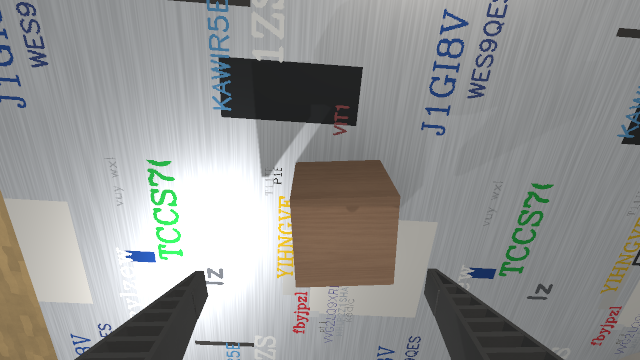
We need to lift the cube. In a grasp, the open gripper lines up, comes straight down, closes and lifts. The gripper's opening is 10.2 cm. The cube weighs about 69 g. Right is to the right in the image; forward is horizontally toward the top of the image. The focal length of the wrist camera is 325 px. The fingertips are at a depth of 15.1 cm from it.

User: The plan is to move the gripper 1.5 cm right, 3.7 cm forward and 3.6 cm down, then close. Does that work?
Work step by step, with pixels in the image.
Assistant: Open fingertips: [247, 179] and [441, 178]
Their height above the table: 2.0 cm
Way in: clear.
The fingers overlap it by 2.9 cm from their tips.
Width at the pads: 4.8 cm
Once gripped, the pads press on it head-on.
Weight: about 69 g
Center of mass: [341, 218], 2.2 cm horizontally from the middle of where it's gripped
The pads can hold that.
Answer: Yes

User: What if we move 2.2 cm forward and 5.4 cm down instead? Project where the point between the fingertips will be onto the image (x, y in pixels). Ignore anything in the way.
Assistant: [315, 191]

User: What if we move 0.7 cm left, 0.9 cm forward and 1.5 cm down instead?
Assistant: [302, 248]
